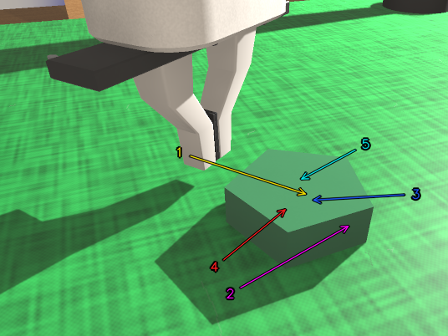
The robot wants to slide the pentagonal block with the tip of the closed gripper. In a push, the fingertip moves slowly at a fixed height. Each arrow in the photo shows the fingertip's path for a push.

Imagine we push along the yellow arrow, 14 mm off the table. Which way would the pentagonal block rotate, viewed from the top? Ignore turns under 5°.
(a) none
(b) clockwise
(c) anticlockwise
a
